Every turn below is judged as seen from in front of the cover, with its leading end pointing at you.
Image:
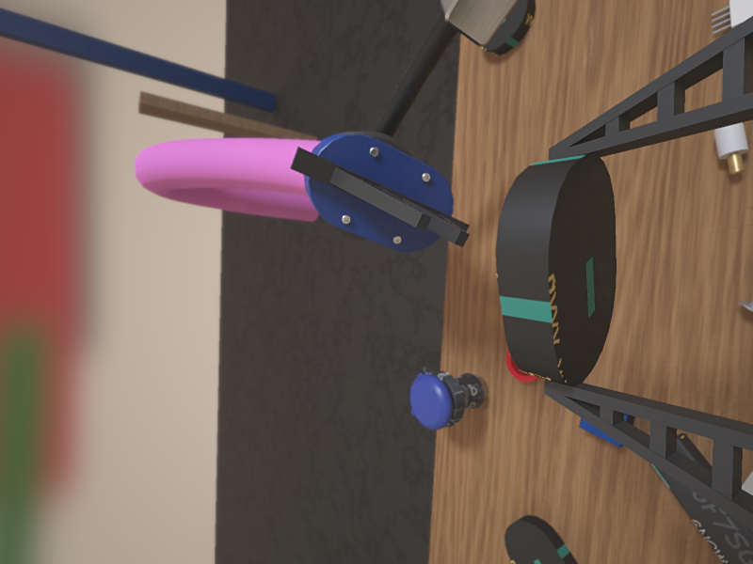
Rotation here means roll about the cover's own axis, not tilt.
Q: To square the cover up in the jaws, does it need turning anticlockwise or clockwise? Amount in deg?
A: anticlockwise, 24°
